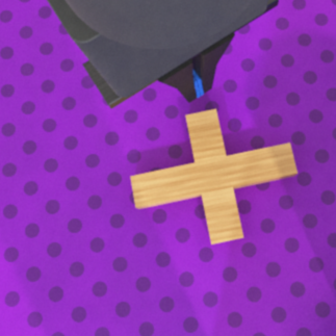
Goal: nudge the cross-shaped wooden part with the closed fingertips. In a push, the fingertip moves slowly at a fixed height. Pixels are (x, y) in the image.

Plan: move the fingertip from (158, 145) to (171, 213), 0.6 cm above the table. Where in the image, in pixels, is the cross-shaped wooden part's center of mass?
(214, 176)

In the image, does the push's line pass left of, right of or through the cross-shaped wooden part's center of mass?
Left of it

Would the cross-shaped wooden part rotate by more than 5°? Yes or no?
Yes
